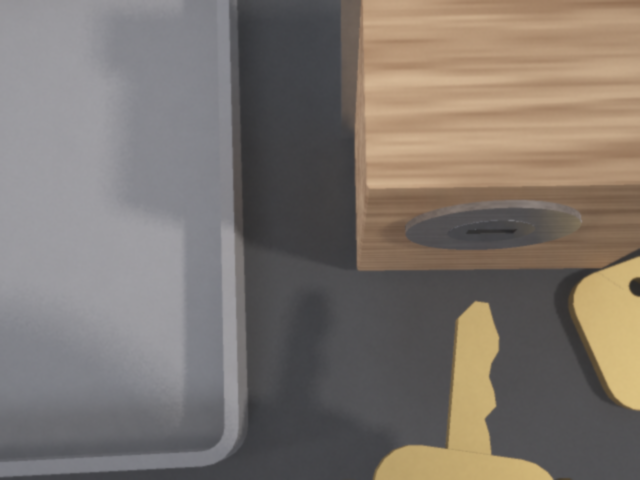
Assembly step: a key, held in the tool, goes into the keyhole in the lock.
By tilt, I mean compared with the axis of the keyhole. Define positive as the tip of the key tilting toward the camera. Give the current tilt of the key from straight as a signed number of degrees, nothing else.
-4.8
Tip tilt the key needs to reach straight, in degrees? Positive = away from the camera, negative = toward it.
-4.8°
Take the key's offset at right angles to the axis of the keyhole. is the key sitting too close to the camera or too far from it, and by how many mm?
too far from the camera, 8 mm
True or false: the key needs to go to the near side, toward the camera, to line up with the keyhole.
True
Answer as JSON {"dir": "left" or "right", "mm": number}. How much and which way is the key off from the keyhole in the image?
{"dir": "left", "mm": 2}
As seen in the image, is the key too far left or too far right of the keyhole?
Too far left
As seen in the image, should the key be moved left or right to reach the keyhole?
Right
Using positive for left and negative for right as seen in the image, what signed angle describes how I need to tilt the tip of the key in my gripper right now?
7.2°
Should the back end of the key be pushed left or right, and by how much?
Right, 7.2°
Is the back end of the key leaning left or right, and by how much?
Left, 7.2°
